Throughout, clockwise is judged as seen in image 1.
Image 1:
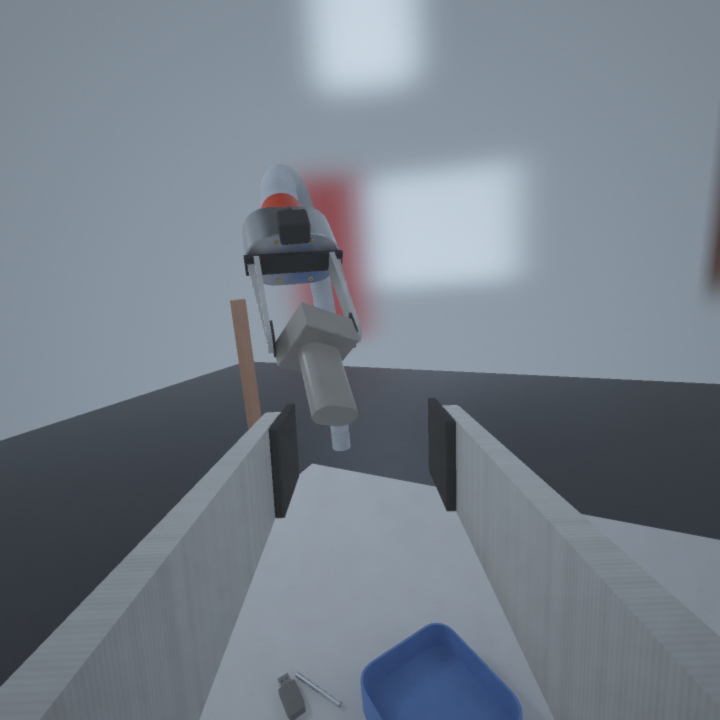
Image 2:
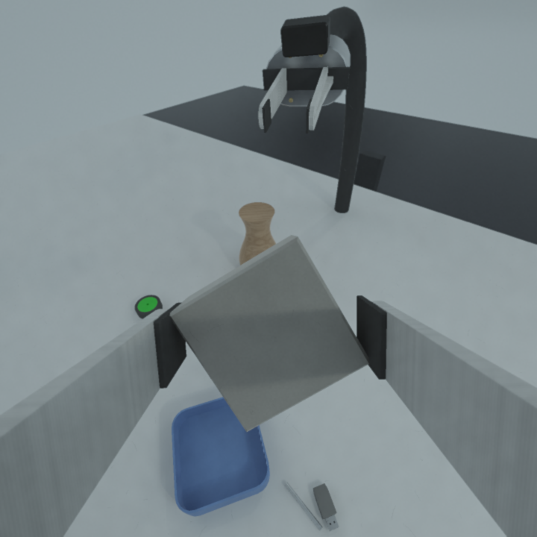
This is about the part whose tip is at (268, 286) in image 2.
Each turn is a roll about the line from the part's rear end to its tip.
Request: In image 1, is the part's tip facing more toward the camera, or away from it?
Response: toward
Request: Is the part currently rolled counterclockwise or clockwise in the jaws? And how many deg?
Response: 29° clockwise
